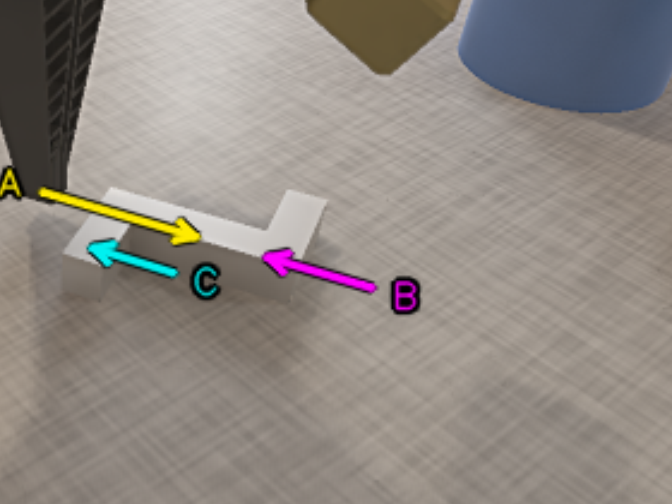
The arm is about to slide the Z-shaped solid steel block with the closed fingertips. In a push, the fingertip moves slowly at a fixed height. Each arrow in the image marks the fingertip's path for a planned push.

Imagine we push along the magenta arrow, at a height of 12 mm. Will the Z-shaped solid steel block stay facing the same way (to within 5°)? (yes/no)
yes
